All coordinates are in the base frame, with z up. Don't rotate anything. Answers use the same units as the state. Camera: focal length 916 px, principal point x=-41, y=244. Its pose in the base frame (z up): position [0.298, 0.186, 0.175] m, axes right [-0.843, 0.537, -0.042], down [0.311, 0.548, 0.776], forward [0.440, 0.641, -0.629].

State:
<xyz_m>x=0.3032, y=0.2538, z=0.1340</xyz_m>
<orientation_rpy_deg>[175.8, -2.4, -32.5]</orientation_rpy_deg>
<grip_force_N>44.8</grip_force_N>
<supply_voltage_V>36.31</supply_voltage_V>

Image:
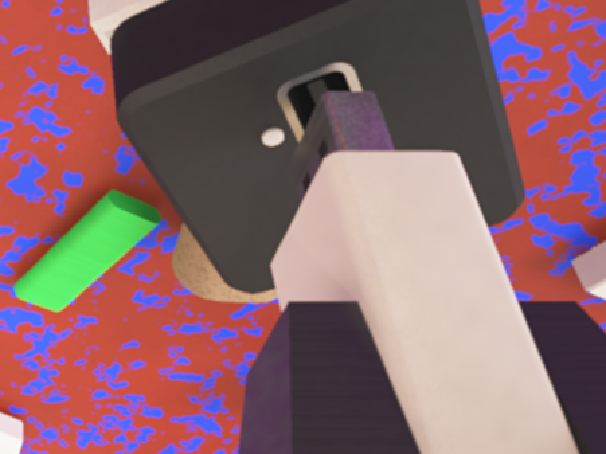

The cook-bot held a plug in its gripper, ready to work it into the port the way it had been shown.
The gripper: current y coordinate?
0.2538
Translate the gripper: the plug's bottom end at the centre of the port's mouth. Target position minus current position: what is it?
x=0.0000, y=0.0029, z=-0.0045
